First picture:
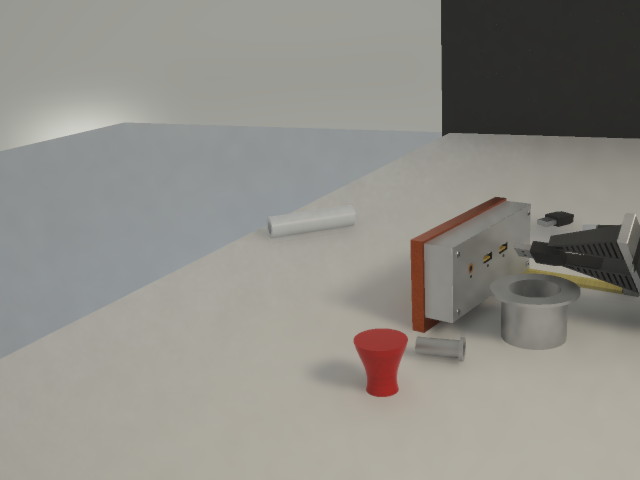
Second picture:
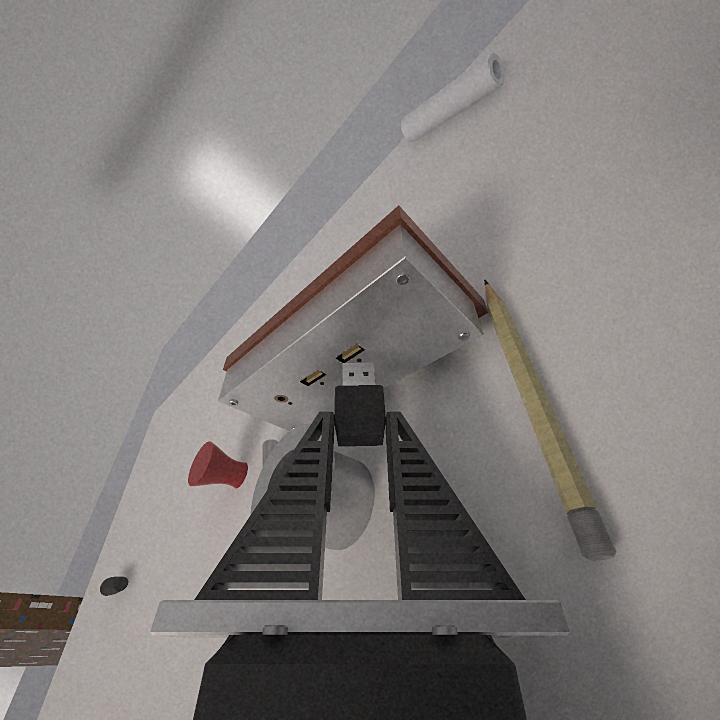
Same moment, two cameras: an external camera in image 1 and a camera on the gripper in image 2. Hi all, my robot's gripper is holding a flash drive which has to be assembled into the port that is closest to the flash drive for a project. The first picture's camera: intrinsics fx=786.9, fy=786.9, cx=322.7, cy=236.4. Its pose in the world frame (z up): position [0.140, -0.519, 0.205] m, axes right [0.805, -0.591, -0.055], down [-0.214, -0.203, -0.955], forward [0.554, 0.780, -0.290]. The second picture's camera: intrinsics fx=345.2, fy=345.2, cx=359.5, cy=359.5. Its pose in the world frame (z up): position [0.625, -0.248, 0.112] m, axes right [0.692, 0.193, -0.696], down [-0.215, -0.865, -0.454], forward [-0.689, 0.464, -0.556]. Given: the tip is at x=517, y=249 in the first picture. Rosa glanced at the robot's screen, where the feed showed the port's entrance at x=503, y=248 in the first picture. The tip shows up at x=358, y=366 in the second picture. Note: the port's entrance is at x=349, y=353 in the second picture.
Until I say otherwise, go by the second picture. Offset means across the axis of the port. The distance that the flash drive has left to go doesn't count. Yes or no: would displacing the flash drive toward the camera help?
No
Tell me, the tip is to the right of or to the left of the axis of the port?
right
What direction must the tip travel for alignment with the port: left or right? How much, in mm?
left, 3 mm
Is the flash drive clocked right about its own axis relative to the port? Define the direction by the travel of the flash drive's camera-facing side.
yes
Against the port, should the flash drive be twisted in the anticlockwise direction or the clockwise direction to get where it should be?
anticlockwise
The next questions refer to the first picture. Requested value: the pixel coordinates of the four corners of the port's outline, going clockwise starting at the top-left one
x=499, y=246, x=507, y=241, x=507, y=249, x=499, y=254
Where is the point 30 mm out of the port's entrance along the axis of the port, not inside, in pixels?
x=546, y=254
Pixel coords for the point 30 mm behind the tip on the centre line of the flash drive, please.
x=561, y=255
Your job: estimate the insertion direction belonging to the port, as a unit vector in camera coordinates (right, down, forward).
[-0.79, -0.13, 0.59]
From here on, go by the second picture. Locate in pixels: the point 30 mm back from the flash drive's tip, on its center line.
x=360, y=436
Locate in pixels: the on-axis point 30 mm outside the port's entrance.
x=349, y=419
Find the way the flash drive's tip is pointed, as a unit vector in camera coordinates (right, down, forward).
[-0.03, -0.76, 0.65]
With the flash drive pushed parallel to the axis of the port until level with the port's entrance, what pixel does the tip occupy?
x=358, y=350
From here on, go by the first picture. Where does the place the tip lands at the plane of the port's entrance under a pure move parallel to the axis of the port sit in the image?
x=505, y=247
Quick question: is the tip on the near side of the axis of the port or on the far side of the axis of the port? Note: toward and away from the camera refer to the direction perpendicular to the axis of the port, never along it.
far side
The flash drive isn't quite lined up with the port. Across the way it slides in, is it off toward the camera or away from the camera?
away
